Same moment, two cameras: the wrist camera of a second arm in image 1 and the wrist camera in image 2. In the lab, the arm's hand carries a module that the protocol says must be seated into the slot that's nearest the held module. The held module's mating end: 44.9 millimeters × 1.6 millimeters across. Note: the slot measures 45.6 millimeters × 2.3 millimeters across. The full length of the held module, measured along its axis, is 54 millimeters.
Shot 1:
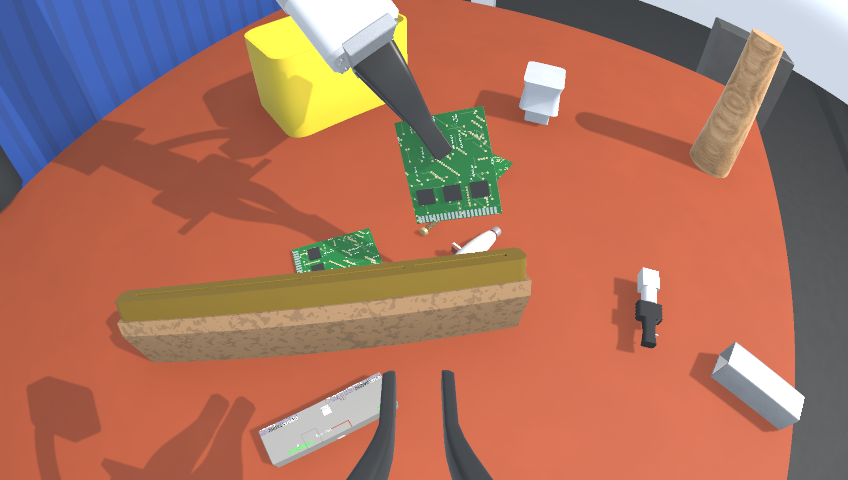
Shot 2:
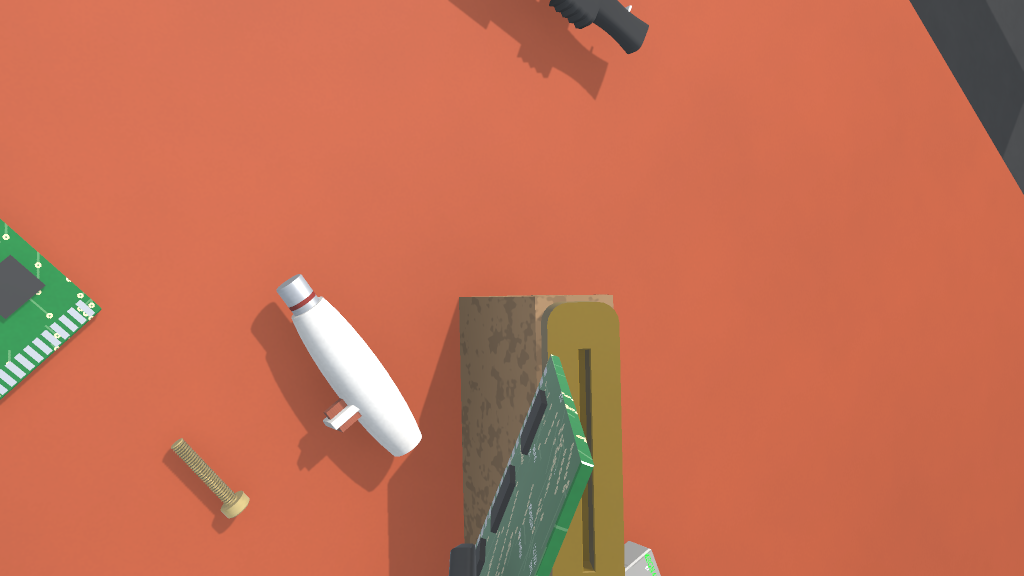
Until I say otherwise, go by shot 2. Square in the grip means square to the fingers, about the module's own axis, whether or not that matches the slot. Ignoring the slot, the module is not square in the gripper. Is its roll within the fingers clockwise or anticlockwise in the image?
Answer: Clockwise
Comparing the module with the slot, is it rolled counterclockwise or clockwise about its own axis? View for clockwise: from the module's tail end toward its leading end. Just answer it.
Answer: clockwise
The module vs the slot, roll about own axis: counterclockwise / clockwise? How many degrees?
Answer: 21.8° clockwise
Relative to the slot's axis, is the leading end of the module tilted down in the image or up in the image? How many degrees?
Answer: 7.8° up
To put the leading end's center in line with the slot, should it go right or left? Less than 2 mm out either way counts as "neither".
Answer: right
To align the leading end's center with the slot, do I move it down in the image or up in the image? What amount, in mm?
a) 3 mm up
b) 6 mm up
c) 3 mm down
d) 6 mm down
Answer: c
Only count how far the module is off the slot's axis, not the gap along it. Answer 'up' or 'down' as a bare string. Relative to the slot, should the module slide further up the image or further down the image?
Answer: down
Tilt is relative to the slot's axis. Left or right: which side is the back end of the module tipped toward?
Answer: Left
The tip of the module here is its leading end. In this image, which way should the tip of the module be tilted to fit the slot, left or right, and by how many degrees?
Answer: Left, 3.3 degrees
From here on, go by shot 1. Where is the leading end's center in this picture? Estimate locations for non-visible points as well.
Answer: (458, 218)
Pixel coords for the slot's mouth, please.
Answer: (461, 260)
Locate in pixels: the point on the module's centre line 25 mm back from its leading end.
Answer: (449, 171)
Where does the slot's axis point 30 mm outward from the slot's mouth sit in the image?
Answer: (459, 201)
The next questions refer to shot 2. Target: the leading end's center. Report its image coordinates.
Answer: (510, 467)
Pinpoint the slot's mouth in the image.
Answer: (586, 460)
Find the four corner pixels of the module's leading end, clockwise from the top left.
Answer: (550, 355), (558, 358), (472, 575), (464, 572)
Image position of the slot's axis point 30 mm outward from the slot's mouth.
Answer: (616, 500)
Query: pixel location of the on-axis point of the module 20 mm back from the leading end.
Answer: (511, 513)
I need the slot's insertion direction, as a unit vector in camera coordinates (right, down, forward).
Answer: [-0.07, 0.00, 1.00]
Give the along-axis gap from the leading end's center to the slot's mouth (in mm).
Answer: 16
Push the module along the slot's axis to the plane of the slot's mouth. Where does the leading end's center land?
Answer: (505, 449)
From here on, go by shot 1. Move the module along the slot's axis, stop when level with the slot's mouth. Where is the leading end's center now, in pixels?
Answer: (459, 246)
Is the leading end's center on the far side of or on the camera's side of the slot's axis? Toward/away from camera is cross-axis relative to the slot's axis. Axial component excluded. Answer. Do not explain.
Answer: far side
